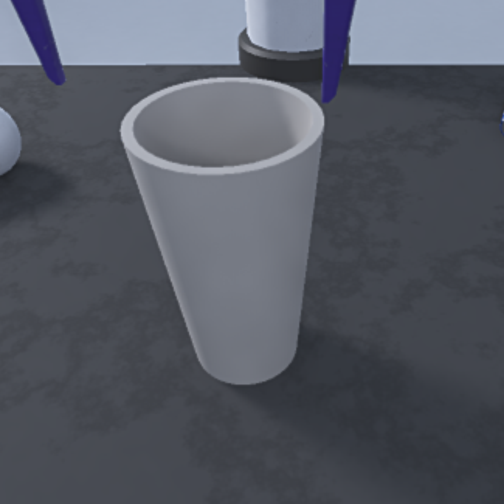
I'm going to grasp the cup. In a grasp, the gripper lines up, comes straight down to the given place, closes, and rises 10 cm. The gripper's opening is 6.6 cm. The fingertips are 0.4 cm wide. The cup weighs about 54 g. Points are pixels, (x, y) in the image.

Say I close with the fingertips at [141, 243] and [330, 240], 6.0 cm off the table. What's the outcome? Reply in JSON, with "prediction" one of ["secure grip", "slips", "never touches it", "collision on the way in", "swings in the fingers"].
{"prediction": "secure grip"}
